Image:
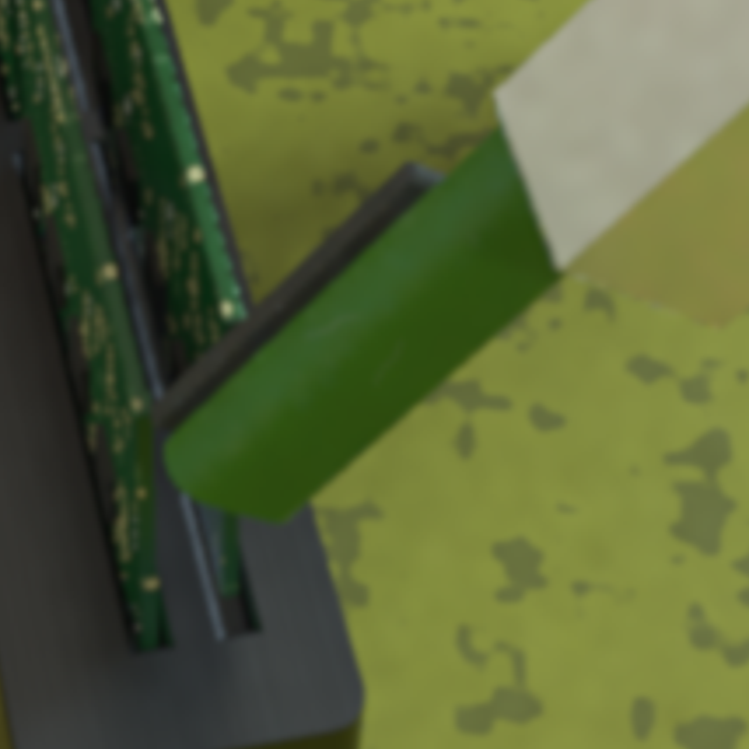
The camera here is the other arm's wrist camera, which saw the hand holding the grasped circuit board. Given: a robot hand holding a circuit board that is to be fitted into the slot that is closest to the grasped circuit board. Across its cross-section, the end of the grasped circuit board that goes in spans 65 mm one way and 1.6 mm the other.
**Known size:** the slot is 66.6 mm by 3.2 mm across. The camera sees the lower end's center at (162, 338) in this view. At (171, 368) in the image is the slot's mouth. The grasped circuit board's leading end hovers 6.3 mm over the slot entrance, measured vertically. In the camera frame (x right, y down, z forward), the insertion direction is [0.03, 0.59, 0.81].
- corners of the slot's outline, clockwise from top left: (97, 142), (125, 137), (255, 628), (223, 633)

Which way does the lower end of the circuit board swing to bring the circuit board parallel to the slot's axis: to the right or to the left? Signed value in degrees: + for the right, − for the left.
0
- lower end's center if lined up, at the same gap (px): (170, 331)

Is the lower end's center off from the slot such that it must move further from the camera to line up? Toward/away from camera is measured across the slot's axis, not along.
yes

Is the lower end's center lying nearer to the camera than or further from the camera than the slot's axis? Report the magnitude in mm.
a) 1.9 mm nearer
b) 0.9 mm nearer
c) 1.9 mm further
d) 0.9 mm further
b

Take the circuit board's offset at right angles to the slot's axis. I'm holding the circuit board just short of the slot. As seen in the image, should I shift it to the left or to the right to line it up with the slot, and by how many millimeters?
To the right, 0.9 mm

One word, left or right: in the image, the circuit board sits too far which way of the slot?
left
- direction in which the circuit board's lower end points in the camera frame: [0.03, 0.59, 0.81]
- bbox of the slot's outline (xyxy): [97, 137, 255, 633]
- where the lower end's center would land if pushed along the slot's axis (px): (163, 375)
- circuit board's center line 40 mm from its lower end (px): (158, 70)

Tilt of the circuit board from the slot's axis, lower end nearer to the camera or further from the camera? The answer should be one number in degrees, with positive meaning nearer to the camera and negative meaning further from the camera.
0
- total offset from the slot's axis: 1.3 mm
